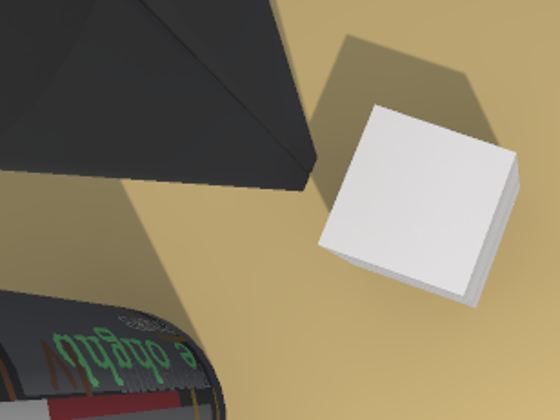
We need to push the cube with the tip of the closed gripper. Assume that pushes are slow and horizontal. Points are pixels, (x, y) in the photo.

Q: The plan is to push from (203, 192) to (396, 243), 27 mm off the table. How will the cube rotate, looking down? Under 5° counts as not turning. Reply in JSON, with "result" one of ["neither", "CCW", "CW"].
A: {"result": "CCW"}
